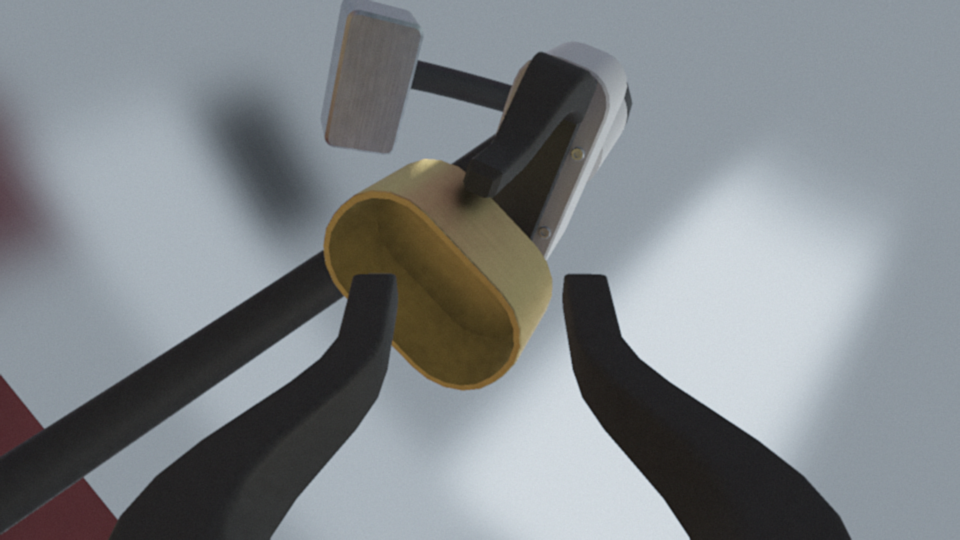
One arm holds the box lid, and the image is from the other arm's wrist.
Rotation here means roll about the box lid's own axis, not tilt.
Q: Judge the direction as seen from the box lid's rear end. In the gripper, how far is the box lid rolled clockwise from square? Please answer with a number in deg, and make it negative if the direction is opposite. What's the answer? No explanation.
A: -24
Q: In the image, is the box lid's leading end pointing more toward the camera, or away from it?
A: Toward
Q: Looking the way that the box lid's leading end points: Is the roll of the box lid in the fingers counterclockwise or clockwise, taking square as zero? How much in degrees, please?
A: Counterclockwise, 24°
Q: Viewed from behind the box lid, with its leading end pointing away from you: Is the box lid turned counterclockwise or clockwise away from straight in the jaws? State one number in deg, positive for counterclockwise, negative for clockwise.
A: 24
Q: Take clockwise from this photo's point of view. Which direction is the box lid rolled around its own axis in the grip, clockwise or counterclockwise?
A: Clockwise
